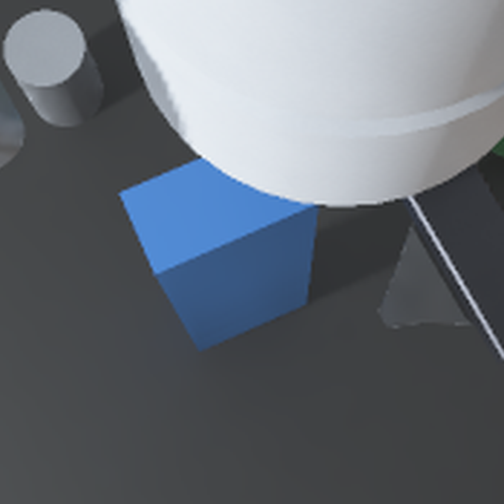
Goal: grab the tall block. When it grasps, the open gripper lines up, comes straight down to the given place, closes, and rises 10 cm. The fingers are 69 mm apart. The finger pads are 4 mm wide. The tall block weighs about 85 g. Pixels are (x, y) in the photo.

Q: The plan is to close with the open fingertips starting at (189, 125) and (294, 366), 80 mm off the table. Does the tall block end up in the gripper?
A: Yes
